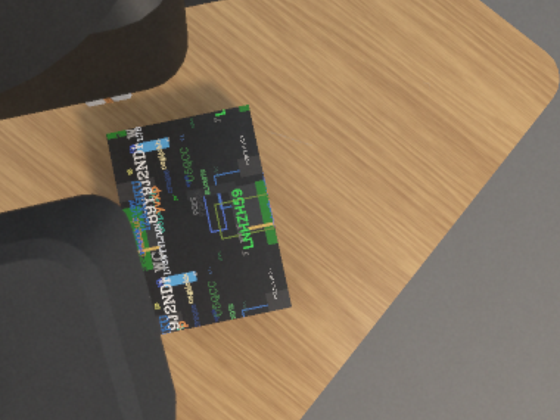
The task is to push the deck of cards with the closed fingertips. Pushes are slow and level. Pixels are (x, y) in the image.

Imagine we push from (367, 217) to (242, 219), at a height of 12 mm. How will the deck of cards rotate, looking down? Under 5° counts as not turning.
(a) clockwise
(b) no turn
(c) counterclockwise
b
